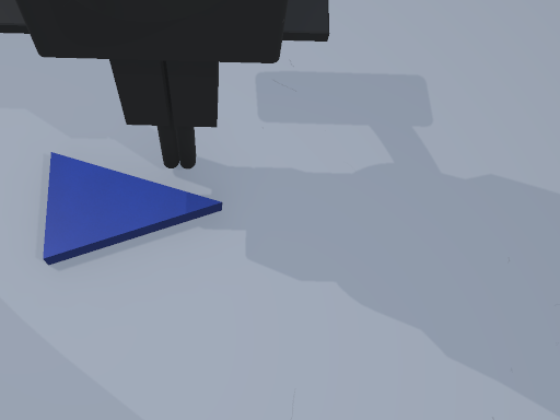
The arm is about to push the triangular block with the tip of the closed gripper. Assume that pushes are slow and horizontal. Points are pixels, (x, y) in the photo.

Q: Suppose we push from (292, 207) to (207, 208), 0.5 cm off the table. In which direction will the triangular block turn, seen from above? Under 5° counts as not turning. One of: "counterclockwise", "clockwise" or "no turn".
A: no turn
